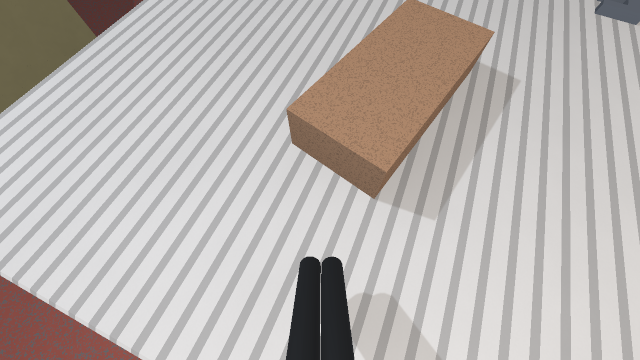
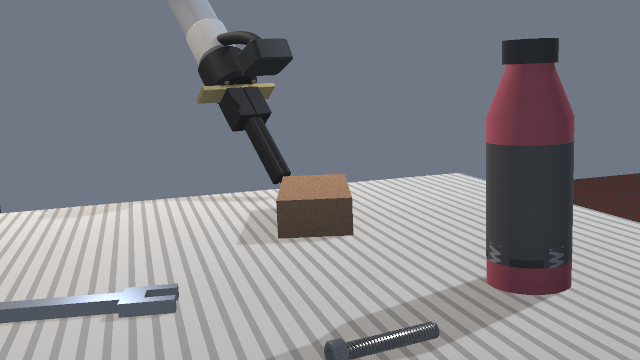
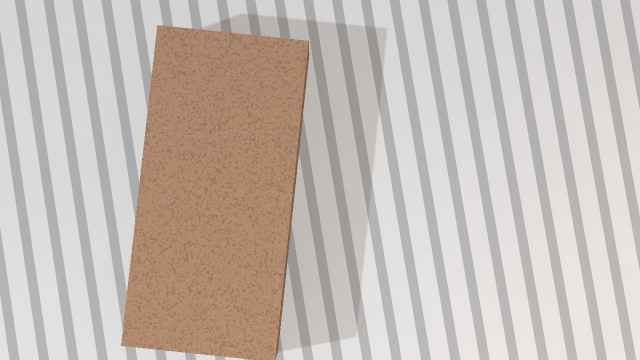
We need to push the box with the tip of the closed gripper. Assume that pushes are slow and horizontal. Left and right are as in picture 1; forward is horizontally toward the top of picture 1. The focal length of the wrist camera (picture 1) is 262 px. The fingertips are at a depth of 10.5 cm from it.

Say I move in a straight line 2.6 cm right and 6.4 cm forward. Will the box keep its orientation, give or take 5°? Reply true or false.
true
